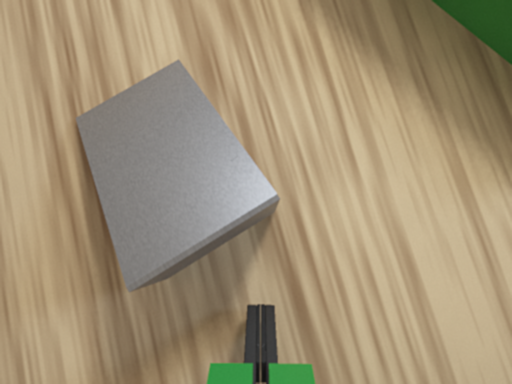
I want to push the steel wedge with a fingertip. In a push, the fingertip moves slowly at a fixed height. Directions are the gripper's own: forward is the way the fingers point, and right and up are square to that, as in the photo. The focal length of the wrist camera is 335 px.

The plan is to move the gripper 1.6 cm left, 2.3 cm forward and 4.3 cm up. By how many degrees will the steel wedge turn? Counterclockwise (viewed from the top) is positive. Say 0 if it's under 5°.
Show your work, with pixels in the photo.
The push goes from (260, 313) to (225, 201).
In the photo, it goes mostly up.
The center of mass is at (180, 181). Projected to the push's height, it's at (184, 185).
The push's line passes right of the center of mass.
Pushing up, right of the center of mass, turns it counterclockwise.
Answer: 11
